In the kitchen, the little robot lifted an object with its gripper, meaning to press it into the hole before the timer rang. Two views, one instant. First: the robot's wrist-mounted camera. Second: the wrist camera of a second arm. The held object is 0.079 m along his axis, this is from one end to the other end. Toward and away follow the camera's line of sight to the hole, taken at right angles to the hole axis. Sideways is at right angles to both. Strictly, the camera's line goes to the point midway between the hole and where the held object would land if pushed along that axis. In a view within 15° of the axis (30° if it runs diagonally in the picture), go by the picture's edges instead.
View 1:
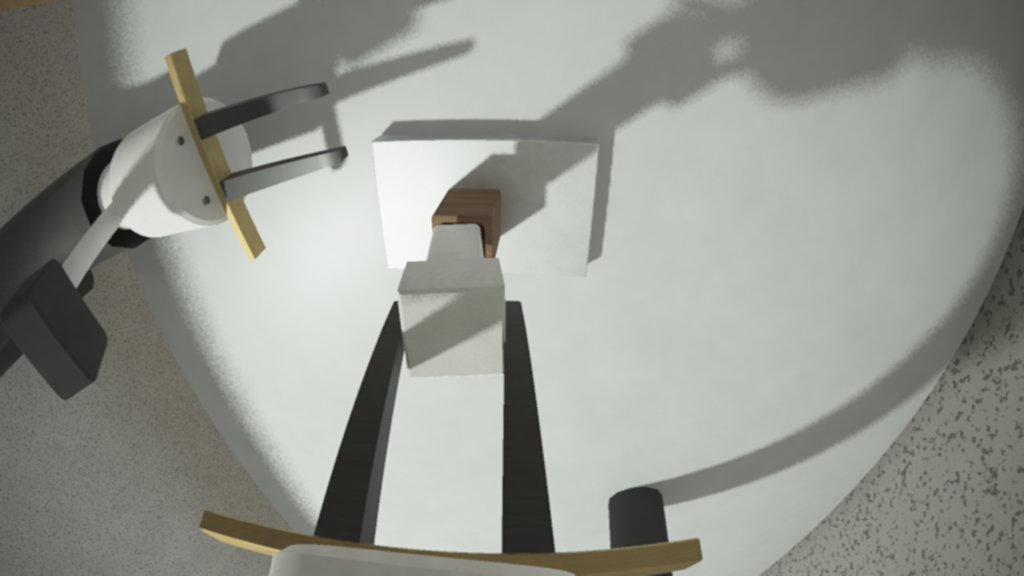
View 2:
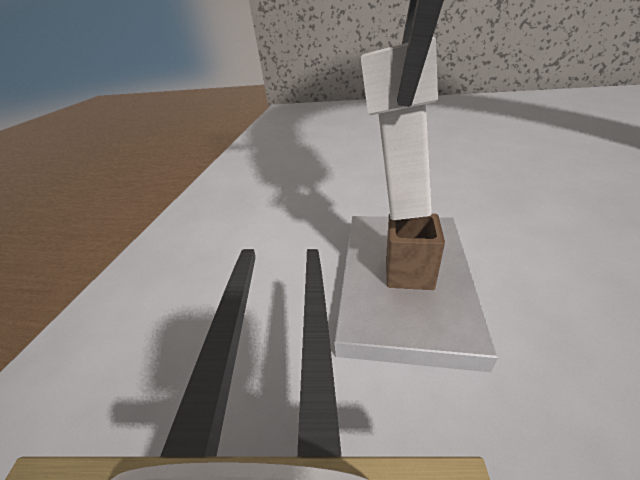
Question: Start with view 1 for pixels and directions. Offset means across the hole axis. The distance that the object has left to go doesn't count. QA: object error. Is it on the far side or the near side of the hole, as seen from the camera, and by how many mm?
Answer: Near side, 3.6 mm
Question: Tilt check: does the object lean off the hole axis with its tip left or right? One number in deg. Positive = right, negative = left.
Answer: -6.4
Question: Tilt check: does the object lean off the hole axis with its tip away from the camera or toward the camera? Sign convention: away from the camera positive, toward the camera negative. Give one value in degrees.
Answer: 12.1
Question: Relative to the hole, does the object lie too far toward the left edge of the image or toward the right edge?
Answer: It lies too far toward the left edge.
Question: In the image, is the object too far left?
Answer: Yes
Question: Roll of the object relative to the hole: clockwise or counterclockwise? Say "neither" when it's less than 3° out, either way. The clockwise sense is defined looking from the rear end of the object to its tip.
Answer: neither
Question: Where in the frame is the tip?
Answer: (457, 247)
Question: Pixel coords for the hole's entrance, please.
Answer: (462, 243)
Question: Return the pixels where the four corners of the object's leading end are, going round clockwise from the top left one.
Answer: (432, 225), (479, 223), (480, 268), (435, 269)
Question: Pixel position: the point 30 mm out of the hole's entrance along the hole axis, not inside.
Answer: (449, 276)
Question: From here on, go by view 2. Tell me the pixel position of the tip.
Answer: (409, 210)
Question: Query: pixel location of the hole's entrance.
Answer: (415, 226)
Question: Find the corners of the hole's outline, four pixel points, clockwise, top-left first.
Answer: (394, 215), (432, 216), (437, 239), (396, 237)
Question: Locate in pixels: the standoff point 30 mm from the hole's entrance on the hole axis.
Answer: (420, 179)
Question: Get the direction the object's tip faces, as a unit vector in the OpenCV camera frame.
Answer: [0.21, 0.88, 0.43]
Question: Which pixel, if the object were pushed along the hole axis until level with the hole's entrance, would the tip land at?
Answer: (407, 226)
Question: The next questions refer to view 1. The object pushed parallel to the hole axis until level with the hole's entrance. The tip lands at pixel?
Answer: (461, 236)
